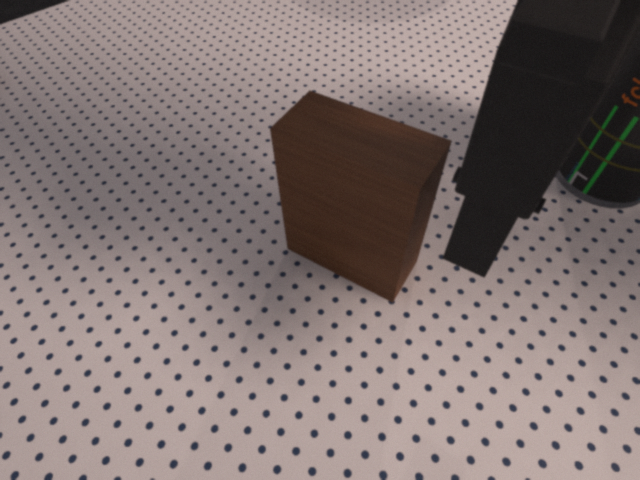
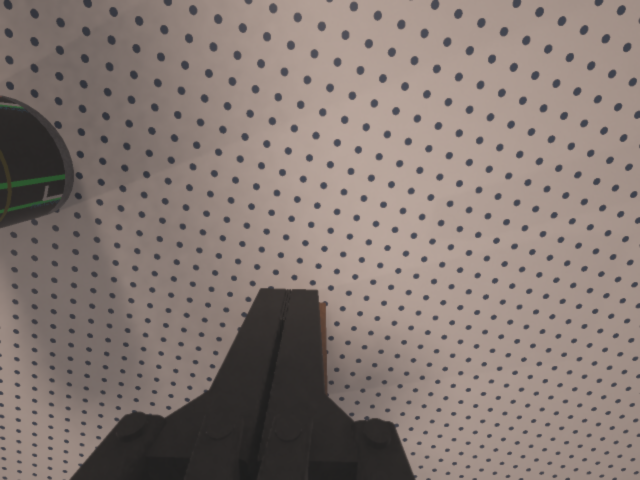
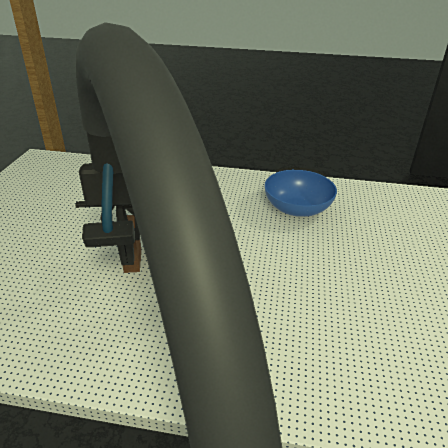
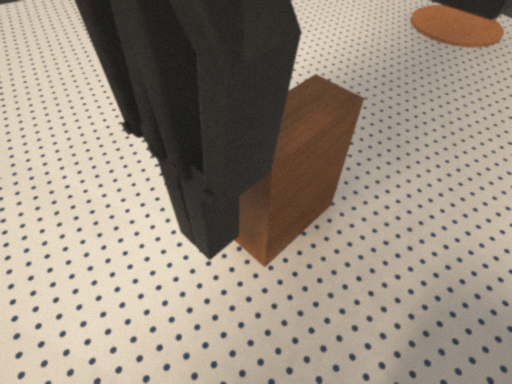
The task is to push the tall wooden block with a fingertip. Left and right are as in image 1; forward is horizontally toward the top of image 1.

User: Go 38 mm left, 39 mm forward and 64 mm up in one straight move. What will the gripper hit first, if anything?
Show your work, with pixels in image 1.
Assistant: Path of the gripper's tip: [472, 250] to [385, 49]
Height above the table: 45 mm to 109 mm
After 24 mm, a finger hits the tall wooden block at [420, 208].
Answer: The tall wooden block
